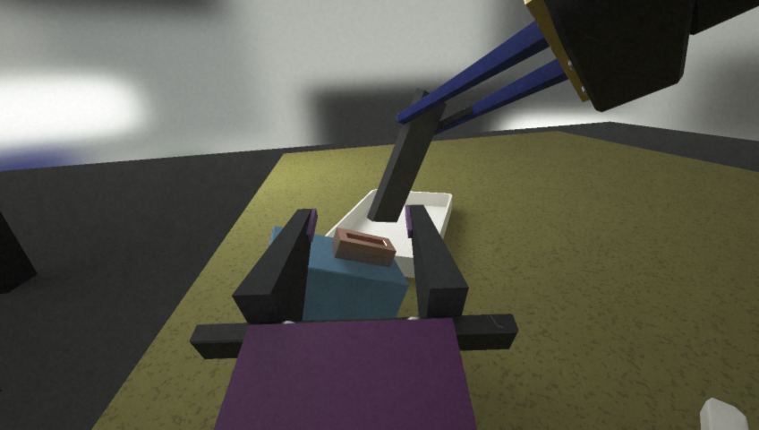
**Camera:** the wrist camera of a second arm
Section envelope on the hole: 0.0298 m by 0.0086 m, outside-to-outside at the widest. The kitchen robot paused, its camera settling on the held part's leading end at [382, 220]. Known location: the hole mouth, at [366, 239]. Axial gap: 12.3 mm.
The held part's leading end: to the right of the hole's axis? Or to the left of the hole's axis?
right

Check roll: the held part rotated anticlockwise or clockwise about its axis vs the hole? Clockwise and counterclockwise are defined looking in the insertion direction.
anticlockwise

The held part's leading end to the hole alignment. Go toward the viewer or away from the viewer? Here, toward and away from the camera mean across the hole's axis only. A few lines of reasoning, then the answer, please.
Leading end at [382, 220], hole at [366, 239]
Gap along the axis ≈ 12.3 mm
Pushed straight in, it lands at [377, 234]
Its miss has a component of 8.0 px away from the viewer
Scale that way ≈ 0.48 px/mm
Offset = 8.0 / 0.48 = 16.7 mm
So: toward

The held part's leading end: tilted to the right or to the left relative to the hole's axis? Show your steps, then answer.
Leading end at [382, 220]
50 mm back along its center line: [407, 158]
If it were straight, that would be at [404, 158]
The difference has a component of 2.3 px to the right
At about 1.38 px/mm, that's 2.3 / 1.38 = 1.7 mm
Its back end leans asin(1.7 / 50) = 2° that way, so its leading end points to the left
So: left
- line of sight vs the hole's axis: 68°
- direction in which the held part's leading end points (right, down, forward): [-0.36, 0.89, 0.27]
